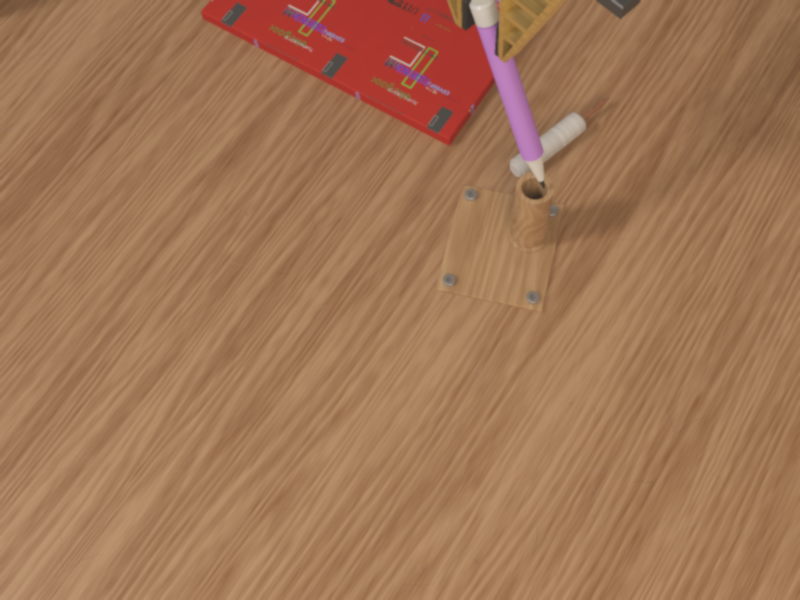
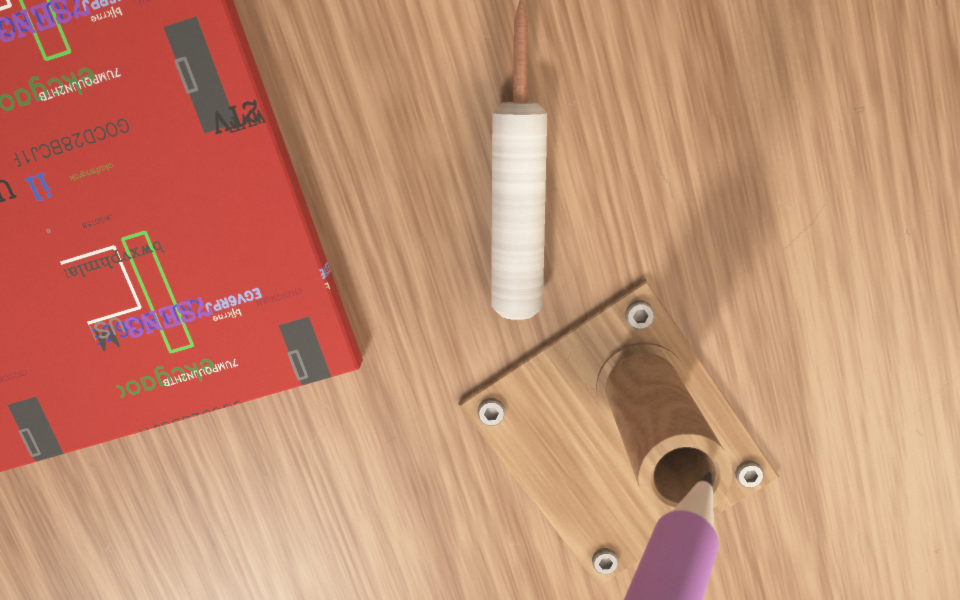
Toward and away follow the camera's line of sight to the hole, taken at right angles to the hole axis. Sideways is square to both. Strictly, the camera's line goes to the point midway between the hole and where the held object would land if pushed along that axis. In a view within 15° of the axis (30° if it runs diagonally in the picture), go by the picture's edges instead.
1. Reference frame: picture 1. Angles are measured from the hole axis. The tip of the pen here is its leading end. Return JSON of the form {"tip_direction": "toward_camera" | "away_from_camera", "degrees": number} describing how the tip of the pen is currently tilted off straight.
{"tip_direction": "toward_camera", "degrees": 13}
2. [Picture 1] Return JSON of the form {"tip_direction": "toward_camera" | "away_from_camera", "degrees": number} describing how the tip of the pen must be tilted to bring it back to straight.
{"tip_direction": "away_from_camera", "degrees": 13}
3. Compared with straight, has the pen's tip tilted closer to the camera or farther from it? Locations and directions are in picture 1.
Closer to the camera.
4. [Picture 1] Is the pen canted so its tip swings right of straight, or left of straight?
Right
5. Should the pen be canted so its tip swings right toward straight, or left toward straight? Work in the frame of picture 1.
Left
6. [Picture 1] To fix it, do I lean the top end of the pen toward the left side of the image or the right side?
Right side
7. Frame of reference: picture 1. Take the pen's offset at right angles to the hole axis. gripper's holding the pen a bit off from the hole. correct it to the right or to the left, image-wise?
to the left
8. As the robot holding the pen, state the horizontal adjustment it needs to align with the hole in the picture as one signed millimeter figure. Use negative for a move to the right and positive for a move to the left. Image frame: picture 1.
+3.9 mm
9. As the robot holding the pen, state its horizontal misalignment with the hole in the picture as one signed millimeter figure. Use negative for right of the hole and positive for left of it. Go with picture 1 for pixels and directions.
-3.9 mm
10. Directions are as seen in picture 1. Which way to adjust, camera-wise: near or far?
Far.
